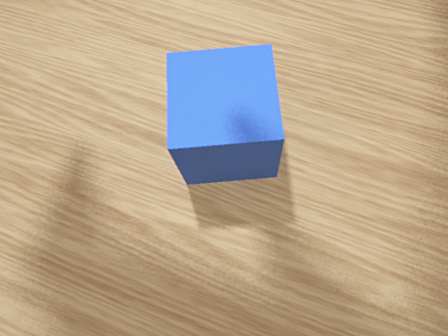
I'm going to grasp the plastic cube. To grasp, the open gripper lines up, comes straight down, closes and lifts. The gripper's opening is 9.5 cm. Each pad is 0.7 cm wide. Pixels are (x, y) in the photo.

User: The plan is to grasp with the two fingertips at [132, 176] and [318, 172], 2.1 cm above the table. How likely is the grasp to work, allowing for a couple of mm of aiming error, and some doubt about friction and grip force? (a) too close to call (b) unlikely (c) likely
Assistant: a
